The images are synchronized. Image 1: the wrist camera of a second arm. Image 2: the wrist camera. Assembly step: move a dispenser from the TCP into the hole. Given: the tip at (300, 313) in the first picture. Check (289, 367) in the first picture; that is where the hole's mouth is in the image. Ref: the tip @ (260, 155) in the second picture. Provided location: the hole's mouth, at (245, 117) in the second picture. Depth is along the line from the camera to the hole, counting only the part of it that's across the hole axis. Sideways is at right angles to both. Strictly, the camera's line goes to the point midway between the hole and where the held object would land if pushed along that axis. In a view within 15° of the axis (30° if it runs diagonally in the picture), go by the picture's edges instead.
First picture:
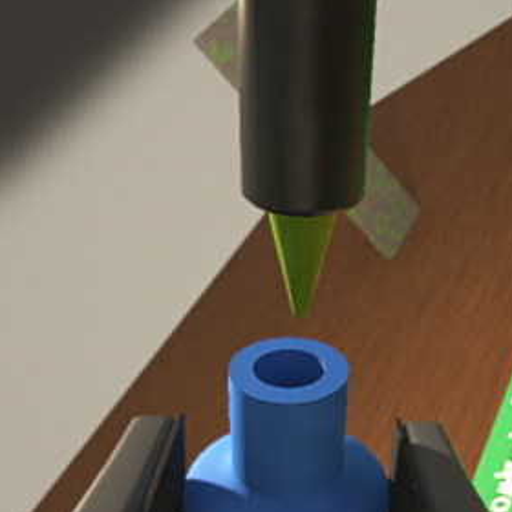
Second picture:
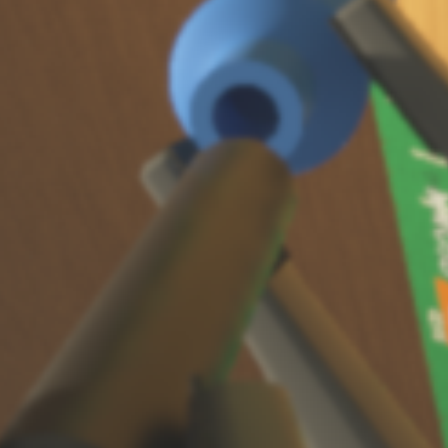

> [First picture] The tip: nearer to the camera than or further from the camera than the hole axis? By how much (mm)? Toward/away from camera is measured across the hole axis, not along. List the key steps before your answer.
The first picture: tip at (300, 313), hole at (289, 367)
The second picture: tip at (260, 155), hole at (245, 117)
Let g be the gap along the axis, d the offset away from the first picture's camera, and s the offset to the right in the first picture
s ≈ 1.4 mm
In the first picture it looks 6.9 mm out along the axis: 0.84 g + 0.54 d = 6.9
In the second picture it looks 4.6 mm across the axis (right is positive): -0.95 d + 0.31 s = 4.6
Solving: g = 11.0 mm, d = -4.4 mm
Answer: 4.4 mm nearer

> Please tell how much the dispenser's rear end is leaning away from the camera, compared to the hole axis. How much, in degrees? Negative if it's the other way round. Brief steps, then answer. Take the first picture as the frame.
If it were straight, the dispenser would be seen about 62° from end-on
It's seen about 62° from end-on
Its rear end leans 62 - 62 = 0°
Answer: 0

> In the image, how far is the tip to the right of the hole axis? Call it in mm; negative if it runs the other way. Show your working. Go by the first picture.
Tip at (300, 313), hole at (289, 367)
Gap along the axis ≈ 11.0 mm
Pushed straight in, it lands at (299, 385)
Its miss has a component of 10.3 px to the right
Scale that way ≈ 7.21 px/mm
Offset = 10.3 / 7.21 = 1.4 mm
Answer: 1.4
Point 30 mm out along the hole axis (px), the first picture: (291, 158)
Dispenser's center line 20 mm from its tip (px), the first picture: (303, 159)
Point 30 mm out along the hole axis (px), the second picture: (205, 178)
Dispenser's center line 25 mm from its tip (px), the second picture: (228, 214)
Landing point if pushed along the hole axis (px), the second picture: (272, 134)

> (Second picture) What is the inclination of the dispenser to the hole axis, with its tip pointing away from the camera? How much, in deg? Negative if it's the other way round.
0
